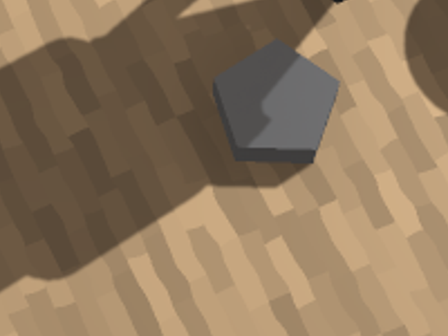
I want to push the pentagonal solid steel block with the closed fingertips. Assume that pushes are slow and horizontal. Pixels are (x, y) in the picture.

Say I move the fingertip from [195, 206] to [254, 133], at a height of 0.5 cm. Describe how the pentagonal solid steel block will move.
It slides along with almost no turn.

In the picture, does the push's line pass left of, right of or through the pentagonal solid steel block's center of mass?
Through it

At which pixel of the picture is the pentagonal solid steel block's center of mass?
[275, 105]

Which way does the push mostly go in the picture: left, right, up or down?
up
